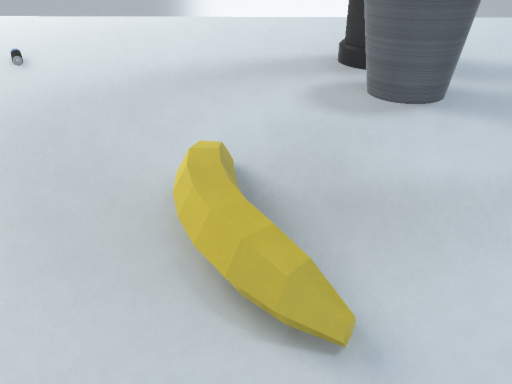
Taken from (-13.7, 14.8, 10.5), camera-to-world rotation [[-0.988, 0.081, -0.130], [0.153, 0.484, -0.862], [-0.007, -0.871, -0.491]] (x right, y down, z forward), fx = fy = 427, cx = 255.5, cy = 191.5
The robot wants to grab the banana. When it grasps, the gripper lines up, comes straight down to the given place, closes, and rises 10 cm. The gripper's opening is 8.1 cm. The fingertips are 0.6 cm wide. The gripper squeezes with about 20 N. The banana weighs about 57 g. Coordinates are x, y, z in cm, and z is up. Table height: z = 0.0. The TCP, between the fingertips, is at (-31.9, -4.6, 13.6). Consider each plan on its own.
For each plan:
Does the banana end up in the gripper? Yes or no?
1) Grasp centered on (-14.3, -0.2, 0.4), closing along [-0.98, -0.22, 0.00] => Yes
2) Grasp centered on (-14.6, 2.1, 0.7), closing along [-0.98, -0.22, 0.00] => Yes
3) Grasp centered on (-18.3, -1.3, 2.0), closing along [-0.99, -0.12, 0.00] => No
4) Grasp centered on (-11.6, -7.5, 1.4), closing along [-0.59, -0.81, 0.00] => No
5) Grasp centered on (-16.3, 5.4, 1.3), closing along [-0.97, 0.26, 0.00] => No
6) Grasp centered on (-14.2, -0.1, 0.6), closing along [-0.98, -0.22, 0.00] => Yes
